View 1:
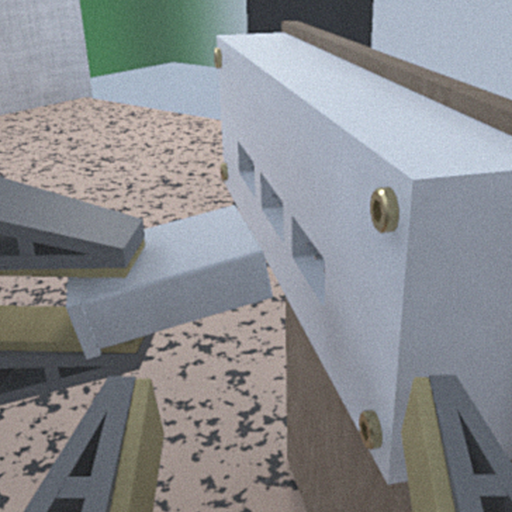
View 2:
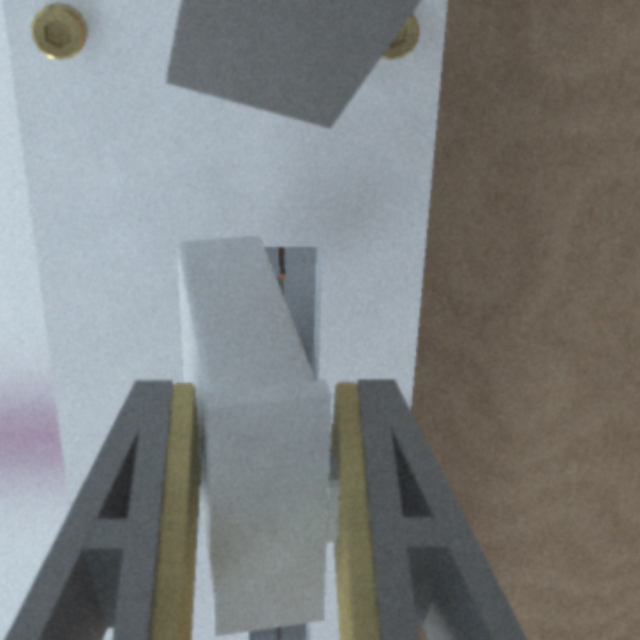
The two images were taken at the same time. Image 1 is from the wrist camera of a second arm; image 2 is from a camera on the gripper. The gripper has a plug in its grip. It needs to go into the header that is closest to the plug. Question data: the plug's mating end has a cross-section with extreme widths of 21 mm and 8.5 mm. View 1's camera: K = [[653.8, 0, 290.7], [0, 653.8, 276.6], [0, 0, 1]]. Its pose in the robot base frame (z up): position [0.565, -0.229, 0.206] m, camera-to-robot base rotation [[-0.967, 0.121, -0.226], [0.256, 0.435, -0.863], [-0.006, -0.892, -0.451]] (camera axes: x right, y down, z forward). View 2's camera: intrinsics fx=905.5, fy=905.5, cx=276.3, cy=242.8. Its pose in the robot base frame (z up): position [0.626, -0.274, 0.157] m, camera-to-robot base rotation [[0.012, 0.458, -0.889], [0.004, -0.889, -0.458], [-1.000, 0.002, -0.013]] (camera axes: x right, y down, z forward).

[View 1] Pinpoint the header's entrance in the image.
(307, 258)

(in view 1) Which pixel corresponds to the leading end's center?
(253, 248)

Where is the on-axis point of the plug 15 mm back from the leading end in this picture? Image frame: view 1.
(164, 273)

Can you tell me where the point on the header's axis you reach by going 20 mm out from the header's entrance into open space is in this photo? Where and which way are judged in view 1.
(197, 271)

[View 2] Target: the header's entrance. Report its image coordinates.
(282, 327)

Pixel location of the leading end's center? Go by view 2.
(222, 327)

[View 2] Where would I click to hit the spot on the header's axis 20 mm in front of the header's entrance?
(285, 435)

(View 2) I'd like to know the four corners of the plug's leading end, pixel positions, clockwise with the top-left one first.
(176, 240), (261, 233), (262, 405), (185, 414)

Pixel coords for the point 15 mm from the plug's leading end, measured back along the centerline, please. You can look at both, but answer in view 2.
(243, 413)

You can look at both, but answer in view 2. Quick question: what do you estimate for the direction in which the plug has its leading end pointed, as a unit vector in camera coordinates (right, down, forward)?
[-0.18, -0.43, 0.88]

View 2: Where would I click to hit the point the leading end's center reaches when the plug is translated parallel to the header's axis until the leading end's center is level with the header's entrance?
(226, 274)

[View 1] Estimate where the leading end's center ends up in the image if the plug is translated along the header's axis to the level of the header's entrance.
(319, 240)

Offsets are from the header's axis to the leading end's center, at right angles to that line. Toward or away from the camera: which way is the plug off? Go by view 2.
Toward the camera

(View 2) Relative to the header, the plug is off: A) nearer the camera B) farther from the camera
A

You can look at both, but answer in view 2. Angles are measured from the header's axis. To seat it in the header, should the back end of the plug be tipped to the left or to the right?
left

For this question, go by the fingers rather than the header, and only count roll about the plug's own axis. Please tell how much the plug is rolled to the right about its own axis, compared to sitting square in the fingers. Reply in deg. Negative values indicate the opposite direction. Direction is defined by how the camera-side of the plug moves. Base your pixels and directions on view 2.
0

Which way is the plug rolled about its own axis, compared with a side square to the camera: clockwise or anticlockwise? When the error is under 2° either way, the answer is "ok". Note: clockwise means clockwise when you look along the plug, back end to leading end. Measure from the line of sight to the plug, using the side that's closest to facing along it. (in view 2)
Clockwise

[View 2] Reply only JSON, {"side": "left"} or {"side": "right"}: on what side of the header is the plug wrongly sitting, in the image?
{"side": "left"}

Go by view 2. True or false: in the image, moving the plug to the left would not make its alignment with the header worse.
False

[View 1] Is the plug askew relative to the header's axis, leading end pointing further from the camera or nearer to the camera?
Nearer

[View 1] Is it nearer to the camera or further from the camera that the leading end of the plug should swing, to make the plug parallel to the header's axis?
Further
